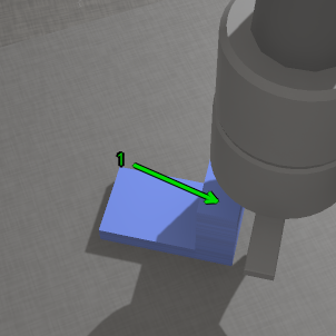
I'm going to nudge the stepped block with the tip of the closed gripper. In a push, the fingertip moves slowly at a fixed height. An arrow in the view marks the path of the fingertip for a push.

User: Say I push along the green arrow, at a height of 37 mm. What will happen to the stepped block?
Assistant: It slides along with almost no turn.
